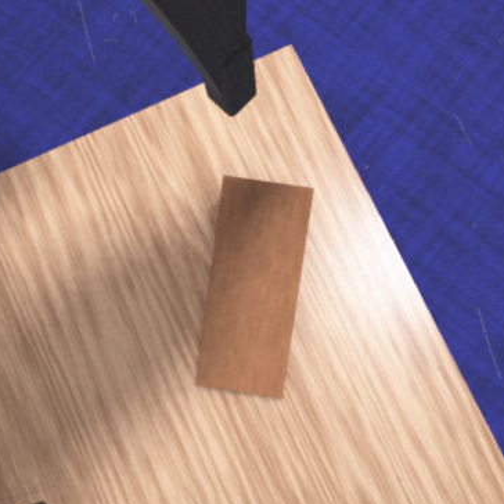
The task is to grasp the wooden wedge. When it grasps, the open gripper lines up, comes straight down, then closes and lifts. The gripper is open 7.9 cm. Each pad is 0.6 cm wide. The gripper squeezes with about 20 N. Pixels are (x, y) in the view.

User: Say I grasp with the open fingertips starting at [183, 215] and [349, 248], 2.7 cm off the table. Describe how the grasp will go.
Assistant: The fingers miss it, and close on air.
